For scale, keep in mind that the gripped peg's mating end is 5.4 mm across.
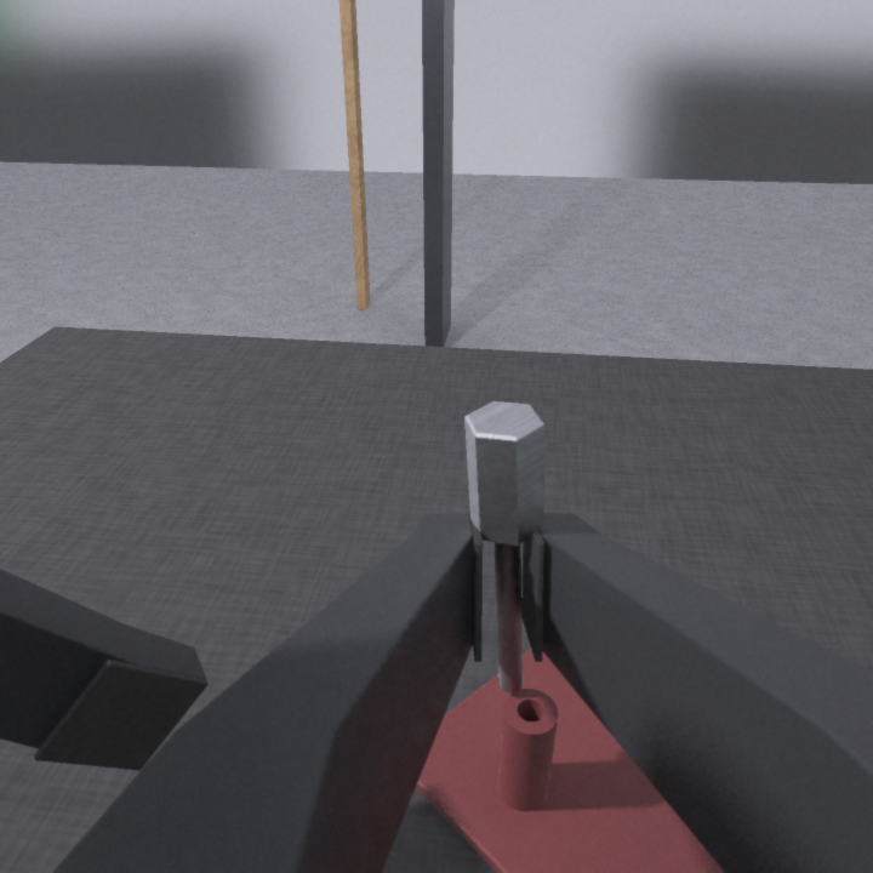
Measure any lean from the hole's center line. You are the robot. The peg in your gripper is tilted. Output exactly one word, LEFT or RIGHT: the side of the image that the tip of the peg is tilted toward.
RIGHT

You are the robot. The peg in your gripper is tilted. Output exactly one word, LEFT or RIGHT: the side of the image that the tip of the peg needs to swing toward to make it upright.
LEFT

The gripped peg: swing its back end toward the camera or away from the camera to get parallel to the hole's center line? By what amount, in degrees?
away, 0.9 degrees

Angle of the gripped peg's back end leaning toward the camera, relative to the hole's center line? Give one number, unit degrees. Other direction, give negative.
0.9

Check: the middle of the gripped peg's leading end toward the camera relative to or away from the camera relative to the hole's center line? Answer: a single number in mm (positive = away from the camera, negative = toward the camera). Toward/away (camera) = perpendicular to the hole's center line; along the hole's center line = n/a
5.2

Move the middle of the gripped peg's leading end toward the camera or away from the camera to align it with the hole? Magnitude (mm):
toward, 5.2 mm

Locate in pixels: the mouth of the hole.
(530, 710)

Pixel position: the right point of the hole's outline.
(544, 712)

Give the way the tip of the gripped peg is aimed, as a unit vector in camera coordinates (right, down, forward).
[0.07, 0.86, 0.51]

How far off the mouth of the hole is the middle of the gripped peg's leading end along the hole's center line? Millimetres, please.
1.5 mm

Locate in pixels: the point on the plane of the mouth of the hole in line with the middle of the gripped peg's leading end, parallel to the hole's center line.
(510, 689)
